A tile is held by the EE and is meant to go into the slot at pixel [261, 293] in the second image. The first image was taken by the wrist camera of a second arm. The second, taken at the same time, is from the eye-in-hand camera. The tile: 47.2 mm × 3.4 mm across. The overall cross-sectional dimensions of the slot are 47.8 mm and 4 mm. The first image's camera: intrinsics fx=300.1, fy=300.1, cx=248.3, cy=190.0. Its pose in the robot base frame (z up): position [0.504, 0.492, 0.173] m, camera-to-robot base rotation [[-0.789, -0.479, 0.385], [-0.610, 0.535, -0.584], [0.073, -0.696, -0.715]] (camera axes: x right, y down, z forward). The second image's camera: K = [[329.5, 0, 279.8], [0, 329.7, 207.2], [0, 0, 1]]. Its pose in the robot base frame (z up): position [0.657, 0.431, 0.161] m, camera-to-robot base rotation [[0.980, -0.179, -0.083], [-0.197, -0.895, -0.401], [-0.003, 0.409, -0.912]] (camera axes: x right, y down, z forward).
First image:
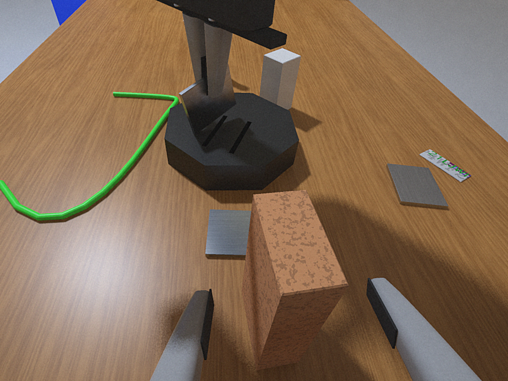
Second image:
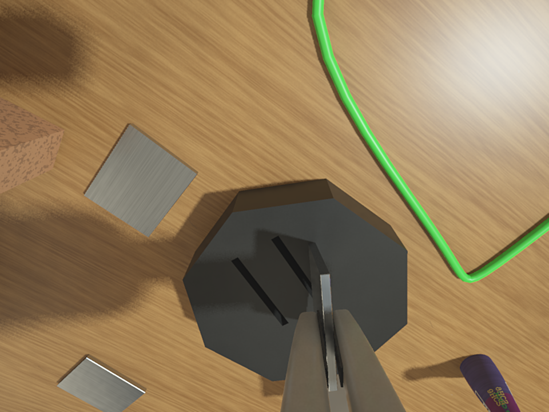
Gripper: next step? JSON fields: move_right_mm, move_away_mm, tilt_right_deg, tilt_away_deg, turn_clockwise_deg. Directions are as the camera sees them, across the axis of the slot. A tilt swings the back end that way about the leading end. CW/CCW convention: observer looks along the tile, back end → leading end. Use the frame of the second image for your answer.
{"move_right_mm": -26.7, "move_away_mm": 5.8, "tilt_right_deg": -2, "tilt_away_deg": 14, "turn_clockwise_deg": -26}
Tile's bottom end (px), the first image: (215, 118)
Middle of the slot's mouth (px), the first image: (241, 136)
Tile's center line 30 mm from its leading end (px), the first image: (206, 87)
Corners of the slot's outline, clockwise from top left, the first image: (247, 121), (251, 122), (233, 153), (228, 152)
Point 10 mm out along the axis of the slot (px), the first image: (241, 126)
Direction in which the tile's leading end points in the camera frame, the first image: [0.13, 0.59, 0.80]
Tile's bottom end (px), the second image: (315, 289)
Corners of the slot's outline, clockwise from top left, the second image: (230, 260), (237, 257), (288, 323), (282, 326)
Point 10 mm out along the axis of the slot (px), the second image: (260, 307)
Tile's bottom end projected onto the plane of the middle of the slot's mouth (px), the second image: (314, 282)
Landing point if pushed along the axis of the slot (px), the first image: (215, 124)

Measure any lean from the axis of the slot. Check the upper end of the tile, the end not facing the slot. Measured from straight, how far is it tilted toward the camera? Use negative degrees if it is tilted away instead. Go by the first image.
7°

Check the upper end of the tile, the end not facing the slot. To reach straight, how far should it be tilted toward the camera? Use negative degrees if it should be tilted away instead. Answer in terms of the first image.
-7°
